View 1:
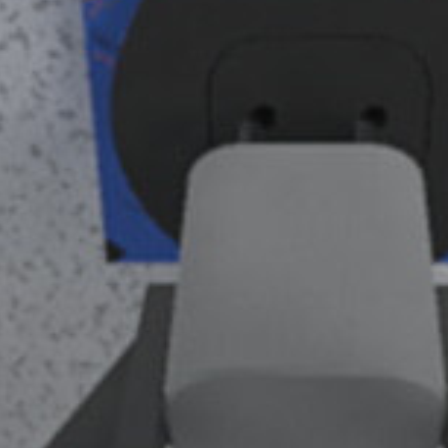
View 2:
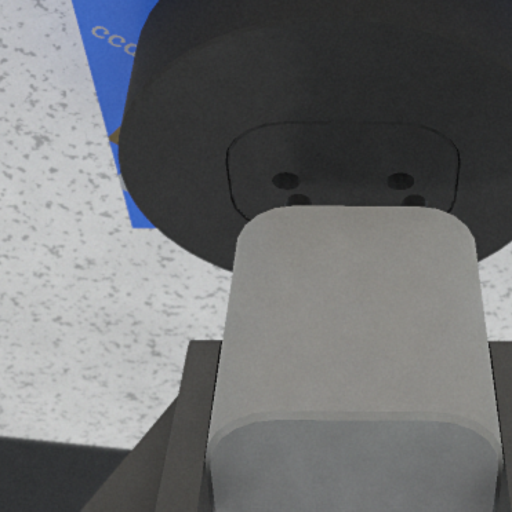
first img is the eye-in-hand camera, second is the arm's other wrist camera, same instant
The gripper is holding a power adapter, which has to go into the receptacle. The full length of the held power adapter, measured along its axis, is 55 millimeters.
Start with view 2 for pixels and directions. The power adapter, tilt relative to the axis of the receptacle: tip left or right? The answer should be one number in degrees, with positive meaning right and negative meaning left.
0

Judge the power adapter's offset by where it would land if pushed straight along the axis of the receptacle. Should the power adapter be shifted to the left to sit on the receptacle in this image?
Yes

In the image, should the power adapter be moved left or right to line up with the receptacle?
Left

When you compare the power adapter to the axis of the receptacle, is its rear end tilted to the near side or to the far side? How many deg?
Near side, 15°

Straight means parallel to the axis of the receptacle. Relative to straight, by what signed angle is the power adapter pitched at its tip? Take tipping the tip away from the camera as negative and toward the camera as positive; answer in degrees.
-15°

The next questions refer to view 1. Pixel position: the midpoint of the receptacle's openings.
x=318, y=117

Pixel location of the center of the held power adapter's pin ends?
x=305, y=127

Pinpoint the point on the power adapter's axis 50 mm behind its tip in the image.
x=305, y=395

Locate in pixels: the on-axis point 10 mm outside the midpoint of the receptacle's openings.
x=319, y=147

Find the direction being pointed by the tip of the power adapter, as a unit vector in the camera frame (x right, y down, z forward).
[0.00, -0.64, 0.77]

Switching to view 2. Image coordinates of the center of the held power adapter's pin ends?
x=356, y=202

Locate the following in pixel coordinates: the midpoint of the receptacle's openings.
x=343, y=181

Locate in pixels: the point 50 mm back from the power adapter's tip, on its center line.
x=354, y=453

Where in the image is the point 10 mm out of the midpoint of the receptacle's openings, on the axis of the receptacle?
x=342, y=230

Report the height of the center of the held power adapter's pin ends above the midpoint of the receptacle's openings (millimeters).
4 mm

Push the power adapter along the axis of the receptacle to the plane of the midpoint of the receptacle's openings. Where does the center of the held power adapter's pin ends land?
x=356, y=182

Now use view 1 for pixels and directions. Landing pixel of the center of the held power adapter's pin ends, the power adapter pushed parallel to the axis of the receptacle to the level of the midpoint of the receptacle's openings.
x=305, y=115

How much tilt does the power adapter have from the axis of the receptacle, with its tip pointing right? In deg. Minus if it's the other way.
0
